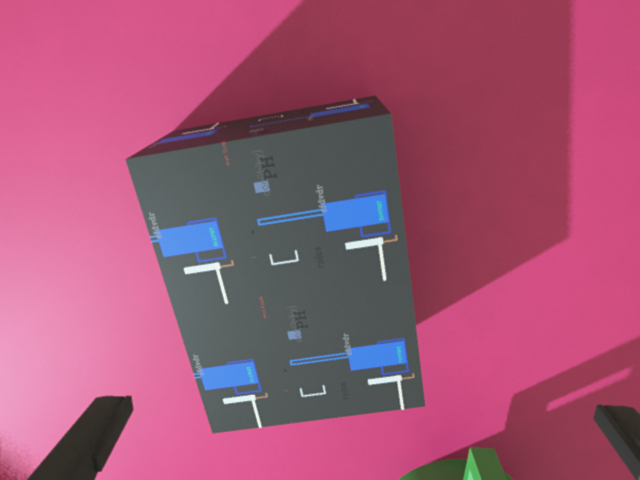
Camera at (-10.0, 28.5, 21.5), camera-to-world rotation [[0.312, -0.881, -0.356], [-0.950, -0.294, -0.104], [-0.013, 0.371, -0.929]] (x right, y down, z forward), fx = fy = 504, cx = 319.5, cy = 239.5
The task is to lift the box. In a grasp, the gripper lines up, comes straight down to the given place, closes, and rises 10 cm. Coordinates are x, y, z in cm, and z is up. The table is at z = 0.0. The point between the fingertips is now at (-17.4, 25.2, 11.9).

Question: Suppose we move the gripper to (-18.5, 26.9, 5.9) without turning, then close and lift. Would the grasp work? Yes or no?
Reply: No

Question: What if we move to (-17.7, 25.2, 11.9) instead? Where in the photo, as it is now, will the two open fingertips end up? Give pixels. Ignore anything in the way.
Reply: (131, 409) and (589, 418)
